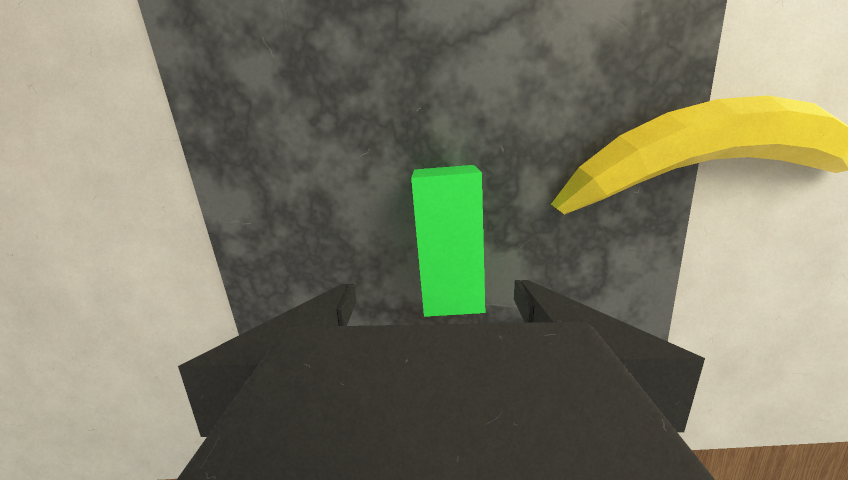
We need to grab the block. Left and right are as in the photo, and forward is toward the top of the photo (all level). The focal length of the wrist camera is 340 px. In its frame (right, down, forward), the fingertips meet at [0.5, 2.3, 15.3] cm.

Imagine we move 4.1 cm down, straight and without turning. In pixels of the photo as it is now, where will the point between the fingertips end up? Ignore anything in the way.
[433, 256]

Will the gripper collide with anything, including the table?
No
